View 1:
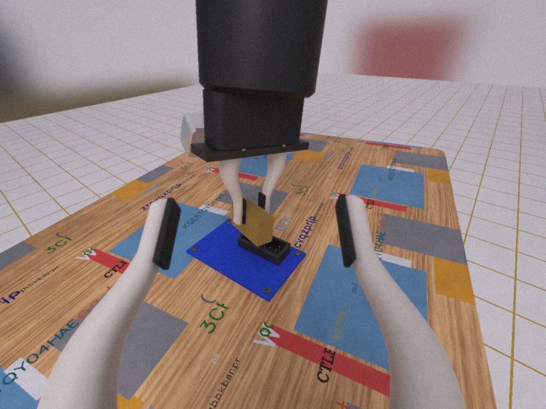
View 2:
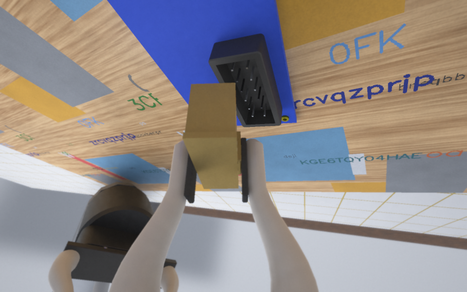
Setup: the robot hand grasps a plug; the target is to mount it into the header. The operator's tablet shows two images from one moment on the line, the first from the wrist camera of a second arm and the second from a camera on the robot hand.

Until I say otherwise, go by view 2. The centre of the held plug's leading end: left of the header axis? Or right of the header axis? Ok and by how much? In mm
11 mm left

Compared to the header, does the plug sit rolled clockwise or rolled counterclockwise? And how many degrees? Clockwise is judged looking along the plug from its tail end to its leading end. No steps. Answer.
17.5° clockwise

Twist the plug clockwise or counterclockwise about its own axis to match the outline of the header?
counterclockwise

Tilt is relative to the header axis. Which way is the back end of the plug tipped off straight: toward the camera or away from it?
The back end is tipped toward the camera.

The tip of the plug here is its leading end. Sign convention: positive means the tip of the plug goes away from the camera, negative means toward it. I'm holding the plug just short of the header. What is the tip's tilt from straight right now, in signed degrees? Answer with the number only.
4.3

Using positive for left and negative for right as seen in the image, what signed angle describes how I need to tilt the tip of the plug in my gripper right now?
-9.4°
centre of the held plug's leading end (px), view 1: (250, 232)
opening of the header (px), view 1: (263, 240)
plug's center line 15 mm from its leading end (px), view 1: (251, 216)
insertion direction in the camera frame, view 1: [0.03, 0.82, 0.57]
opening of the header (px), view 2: (249, 98)
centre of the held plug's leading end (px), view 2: (218, 119)
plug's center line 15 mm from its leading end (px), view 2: (217, 151)
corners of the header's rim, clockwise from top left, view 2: (215, 65), (254, 58), (275, 123), (246, 124)
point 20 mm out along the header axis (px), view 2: (242, 137)
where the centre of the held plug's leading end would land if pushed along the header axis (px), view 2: (224, 92)
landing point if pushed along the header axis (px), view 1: (252, 244)

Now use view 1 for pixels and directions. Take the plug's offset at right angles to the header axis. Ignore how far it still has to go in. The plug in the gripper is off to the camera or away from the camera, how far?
To the camera, 4 mm.

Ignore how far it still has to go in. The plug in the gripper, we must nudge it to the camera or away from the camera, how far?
Away from the camera, 4 mm.
